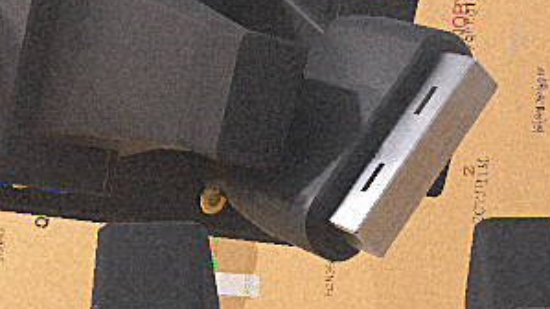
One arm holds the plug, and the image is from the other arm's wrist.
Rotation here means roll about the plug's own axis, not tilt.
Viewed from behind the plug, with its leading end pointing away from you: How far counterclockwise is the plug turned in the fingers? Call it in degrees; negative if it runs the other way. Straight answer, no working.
27
